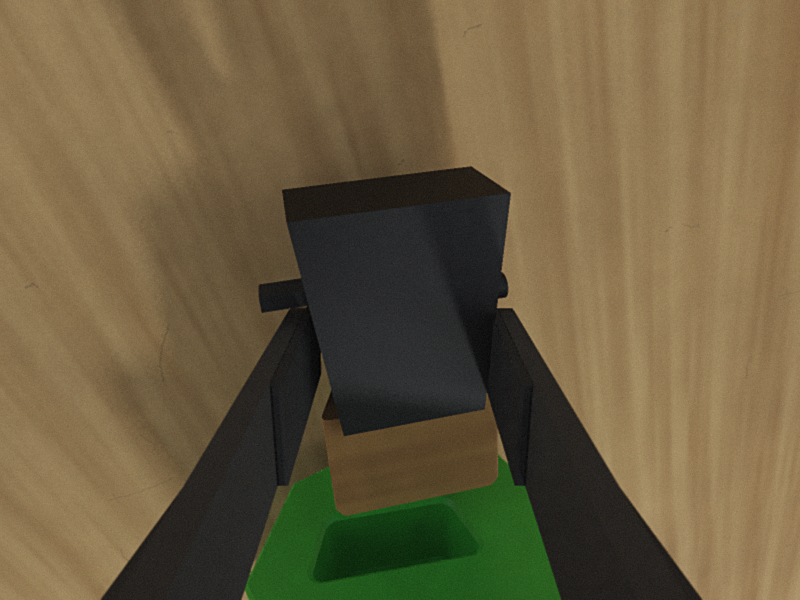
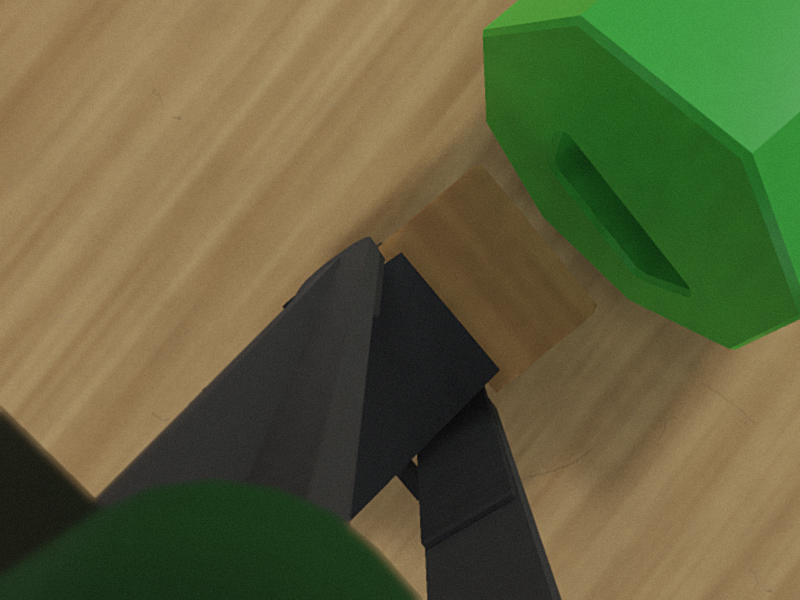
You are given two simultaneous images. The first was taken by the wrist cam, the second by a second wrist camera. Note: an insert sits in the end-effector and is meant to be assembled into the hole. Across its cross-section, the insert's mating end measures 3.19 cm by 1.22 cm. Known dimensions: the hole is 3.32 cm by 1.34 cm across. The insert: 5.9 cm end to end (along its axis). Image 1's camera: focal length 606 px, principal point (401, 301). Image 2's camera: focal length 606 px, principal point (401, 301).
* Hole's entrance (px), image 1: (392, 535)
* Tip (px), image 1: (413, 479)
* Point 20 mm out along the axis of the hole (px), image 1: (386, 467)
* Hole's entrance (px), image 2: (609, 217)
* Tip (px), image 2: (534, 236)
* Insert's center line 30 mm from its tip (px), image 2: (402, 345)
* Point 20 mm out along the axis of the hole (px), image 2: (521, 294)
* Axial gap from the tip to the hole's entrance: 11.1 mm
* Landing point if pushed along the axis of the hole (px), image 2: (581, 196)
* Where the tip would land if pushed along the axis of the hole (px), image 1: (415, 515)

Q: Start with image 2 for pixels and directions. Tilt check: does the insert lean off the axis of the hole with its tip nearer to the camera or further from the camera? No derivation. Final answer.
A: Nearer

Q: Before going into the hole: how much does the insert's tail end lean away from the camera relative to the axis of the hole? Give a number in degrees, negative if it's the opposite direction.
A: 6.8

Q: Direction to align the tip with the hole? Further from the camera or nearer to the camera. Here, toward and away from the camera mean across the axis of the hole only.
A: Nearer

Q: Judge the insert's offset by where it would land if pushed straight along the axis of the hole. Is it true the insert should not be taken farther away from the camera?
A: Yes

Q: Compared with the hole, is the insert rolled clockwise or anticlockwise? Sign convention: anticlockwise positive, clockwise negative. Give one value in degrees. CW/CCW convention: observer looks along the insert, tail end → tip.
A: 3.1

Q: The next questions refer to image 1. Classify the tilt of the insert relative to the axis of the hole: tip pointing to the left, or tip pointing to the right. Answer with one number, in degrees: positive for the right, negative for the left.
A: 0.6
